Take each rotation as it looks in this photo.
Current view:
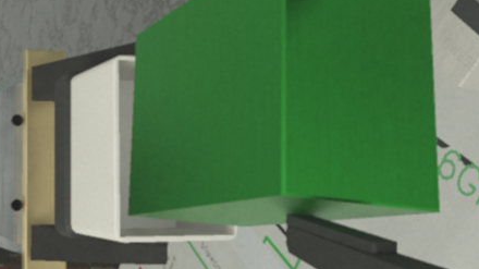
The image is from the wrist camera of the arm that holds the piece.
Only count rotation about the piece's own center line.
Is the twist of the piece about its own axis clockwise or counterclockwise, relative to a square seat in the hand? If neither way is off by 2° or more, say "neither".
clockwise
